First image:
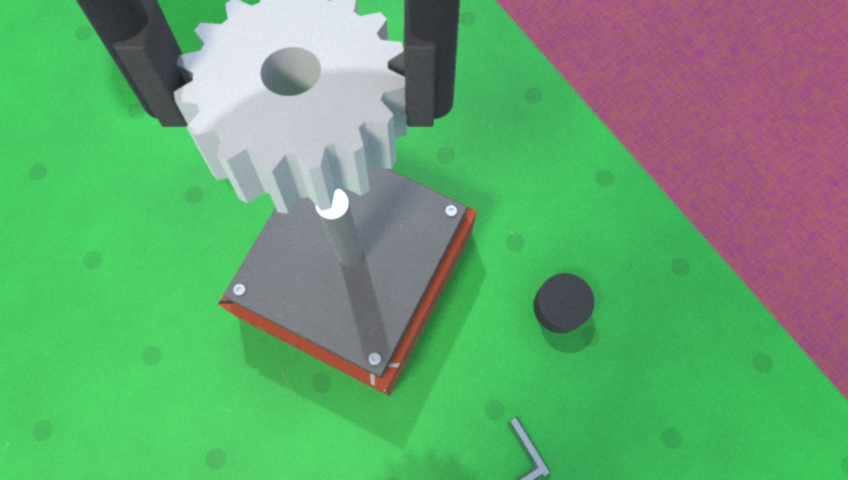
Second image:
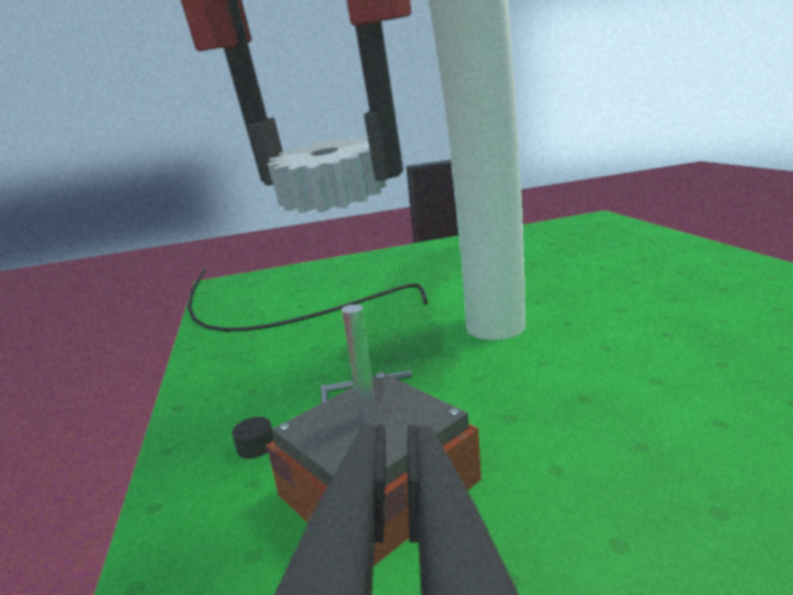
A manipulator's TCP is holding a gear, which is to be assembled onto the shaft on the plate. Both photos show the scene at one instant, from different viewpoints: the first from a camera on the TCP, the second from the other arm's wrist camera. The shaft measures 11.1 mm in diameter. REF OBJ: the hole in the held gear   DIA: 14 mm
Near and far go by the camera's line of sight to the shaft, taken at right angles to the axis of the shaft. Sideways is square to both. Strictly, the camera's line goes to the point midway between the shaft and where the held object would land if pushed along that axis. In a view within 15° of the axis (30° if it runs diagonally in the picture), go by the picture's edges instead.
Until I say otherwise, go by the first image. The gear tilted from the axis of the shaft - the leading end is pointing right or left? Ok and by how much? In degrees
3° left
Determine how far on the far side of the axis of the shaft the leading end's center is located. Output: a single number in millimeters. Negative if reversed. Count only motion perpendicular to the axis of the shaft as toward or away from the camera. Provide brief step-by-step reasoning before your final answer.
The first image: leading end at (304, 120), shaft at (331, 203)
The second image: leading end at (333, 192), shaft at (351, 308)
Let g be the gap along the axis, d the offset away from the first image's camera, and s the offset to the right in the first image
s ≈ 0.9 mm
In the first image it looks 22.3 mm out along the axis: 0.35 g + 0.94 d - 0.01 s = 22.3
In the second image it looks 57.2 mm out along the axis: 0.93 g - 0.36 d + 0.05 s = 57.2
Solving: g = 61.7 mm, d = 0.7 mm
So: +0.7
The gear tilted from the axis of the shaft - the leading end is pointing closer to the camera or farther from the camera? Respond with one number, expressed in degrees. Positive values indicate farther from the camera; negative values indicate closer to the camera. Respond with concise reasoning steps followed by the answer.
If it were straight, the gear would be seen about 27° from end-on
It's seen about 35° from end-on
Its top leans 35 - 27 = 8° farther from the camera, so its leading end points closer to the camera
So: -8
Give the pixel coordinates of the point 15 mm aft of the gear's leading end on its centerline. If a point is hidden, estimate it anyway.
(294, 84)
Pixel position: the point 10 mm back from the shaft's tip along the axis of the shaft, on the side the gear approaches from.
(328, 193)
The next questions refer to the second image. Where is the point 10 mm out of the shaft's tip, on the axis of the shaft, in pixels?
(349, 291)
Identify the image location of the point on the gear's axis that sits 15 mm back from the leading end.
(326, 162)
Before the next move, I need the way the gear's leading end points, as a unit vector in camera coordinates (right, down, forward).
[0.15, 0.86, 0.48]
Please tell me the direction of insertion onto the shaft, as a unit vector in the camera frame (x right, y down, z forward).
[0.10, 0.93, 0.36]
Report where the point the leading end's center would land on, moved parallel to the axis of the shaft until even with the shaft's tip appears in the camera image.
(350, 309)
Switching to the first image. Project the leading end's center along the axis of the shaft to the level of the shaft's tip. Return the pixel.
(333, 200)
